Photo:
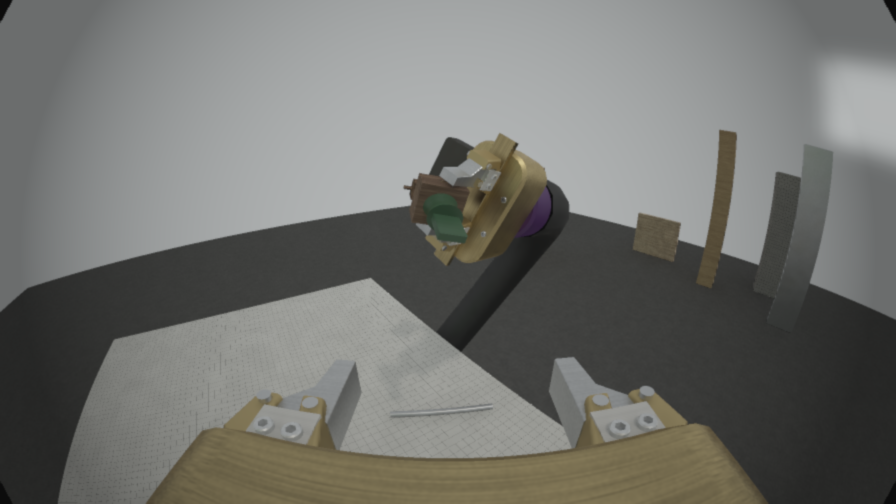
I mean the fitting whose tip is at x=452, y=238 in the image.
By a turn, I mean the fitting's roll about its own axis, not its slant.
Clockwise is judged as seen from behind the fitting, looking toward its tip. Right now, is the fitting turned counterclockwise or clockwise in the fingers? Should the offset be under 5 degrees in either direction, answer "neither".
Clockwise
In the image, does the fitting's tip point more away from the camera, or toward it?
Toward
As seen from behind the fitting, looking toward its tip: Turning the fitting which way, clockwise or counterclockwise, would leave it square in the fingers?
Counterclockwise
